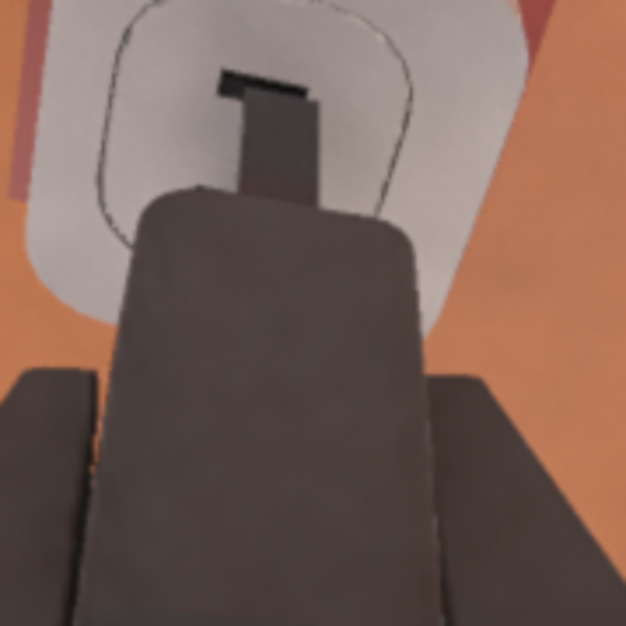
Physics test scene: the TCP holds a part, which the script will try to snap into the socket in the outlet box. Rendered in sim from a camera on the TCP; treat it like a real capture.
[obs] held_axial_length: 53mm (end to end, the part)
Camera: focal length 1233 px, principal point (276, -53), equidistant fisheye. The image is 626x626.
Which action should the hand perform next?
Swing the part's tail end 4° left and 5° towards the camera, pivoting on its tip. Shift the part 2 mm left and 1 mm away from the camera. Then guide it straight in.
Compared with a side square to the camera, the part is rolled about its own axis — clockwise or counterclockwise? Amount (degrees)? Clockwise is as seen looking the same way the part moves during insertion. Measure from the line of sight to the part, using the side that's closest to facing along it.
10° clockwise
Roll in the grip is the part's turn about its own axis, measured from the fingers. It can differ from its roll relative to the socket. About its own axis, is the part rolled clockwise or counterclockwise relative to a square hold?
clockwise
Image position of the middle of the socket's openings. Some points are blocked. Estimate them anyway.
(248, 150)
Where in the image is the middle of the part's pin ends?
(265, 154)
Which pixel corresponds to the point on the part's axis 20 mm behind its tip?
(257, 327)
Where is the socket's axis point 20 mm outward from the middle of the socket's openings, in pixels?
(222, 303)
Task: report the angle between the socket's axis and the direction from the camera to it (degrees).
36
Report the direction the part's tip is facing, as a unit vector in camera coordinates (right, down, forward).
[0.02, -0.52, 0.85]
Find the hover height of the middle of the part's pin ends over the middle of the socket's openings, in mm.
1
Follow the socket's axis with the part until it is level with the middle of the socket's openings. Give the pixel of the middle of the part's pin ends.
(266, 146)
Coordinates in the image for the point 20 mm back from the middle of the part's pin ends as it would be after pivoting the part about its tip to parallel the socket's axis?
(242, 309)
